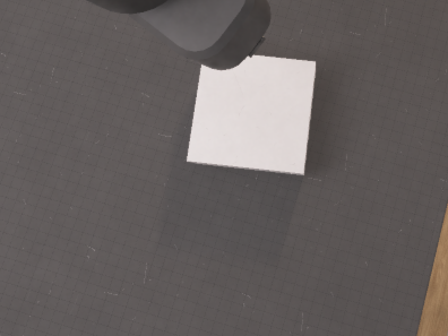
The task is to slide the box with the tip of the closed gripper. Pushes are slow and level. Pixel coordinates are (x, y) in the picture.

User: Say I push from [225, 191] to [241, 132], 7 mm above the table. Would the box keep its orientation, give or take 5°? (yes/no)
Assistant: no
